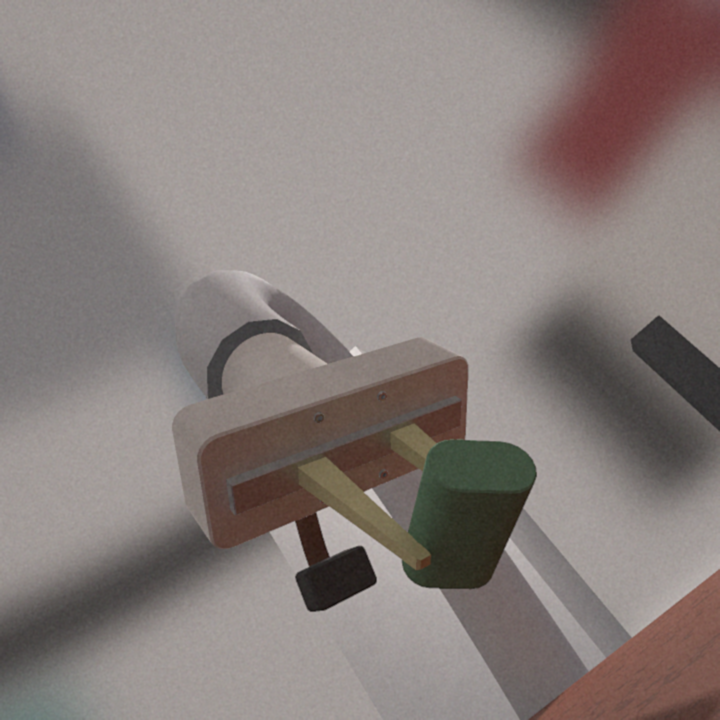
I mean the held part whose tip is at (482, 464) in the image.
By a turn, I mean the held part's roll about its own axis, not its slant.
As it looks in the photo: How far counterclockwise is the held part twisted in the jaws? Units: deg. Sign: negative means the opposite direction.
-31
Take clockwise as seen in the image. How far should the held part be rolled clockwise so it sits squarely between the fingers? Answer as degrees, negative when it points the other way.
-31
